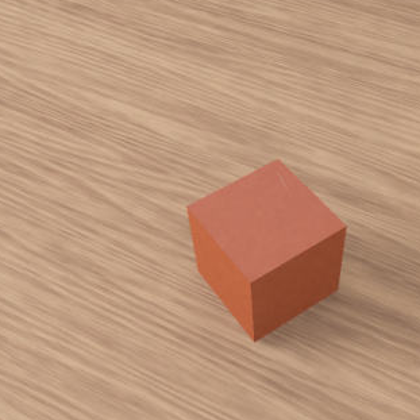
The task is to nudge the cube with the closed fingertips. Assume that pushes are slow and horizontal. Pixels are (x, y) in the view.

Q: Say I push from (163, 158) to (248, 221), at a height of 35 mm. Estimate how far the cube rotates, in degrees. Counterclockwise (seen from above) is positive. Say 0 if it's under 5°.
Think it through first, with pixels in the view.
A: In the view, it goes mostly right.
The center of mass is at (266, 250). Projected to the push's height, it's at (265, 234).
The push's line passes through the center of mass.
Pushing right, through the center of mass, slides it with almost no turn.
Answer: 0
